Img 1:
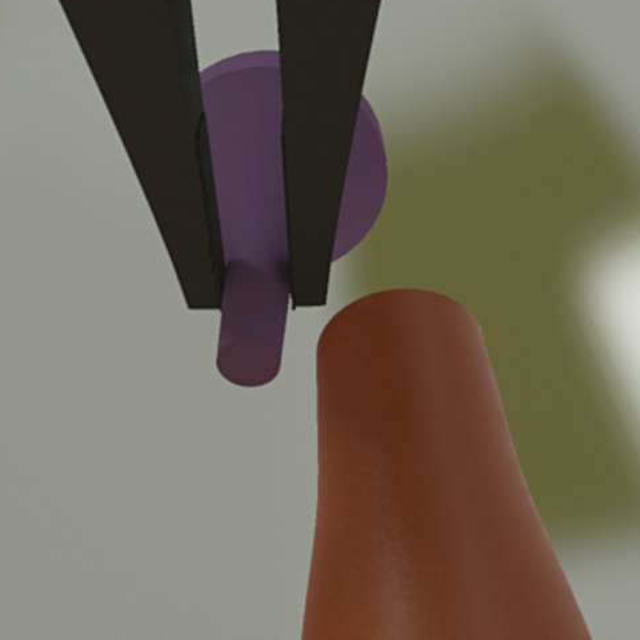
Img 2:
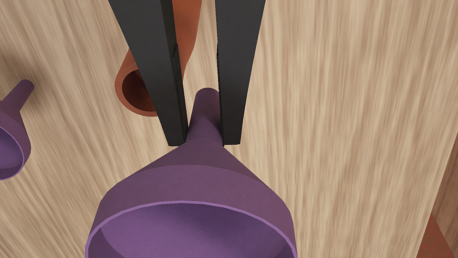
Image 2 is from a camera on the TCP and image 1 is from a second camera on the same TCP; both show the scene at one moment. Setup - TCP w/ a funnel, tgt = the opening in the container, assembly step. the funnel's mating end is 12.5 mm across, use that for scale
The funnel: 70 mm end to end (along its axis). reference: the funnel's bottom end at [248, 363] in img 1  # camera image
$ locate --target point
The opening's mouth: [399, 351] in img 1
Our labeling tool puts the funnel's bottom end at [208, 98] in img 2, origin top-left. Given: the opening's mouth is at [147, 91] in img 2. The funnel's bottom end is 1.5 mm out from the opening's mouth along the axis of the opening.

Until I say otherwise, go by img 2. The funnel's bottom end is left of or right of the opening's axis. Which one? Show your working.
Tip at [208, 98], opening at [147, 91]
Gap along the axis ≈ 1.5 mm
Pushed straight in, it lands at [208, 96]
Its miss has a component of 60.7 px right
Scale that way ≈ 2.64 px/mm
Offset = 60.7 / 2.64 = 23.0 mm
=> right
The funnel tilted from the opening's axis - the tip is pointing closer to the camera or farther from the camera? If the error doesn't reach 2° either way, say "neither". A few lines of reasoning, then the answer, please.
If it were straight, the funnel would be seen about 34° from end-on
It's seen about 37° from end-on
Its tail end leans 37 - 34 = 3° farther from the camera, so its tip points closer to the camera
=> closer
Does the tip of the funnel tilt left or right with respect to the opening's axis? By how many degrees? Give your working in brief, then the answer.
Tip at [208, 98]
50 mm back along its center line: [198, 203]
If it were straight, that would be at [200, 197]
The difference has a component of 0.7 px left
At about 3.53 px/mm, that's 0.7 / 3.53 = 0.2 mm
Its tail end leans asin(0.2 / 50) = 0° that way
=> 0°
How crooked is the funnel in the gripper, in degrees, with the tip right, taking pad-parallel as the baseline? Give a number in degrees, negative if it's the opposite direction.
1
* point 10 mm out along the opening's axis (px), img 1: [392, 307]
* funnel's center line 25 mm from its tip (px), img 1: [259, 271]
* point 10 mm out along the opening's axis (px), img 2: [143, 106]
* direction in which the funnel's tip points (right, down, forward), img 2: [0.01, -0.66, 0.75]
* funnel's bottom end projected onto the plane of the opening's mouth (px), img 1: [247, 370]
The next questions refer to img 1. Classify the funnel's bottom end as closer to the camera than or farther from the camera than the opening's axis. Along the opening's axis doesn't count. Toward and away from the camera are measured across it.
farther
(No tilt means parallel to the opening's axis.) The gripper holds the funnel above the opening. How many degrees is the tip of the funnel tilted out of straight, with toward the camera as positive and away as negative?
+3°
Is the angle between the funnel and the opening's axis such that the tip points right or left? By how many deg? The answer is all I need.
1° left
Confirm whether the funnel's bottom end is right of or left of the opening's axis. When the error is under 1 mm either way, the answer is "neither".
left
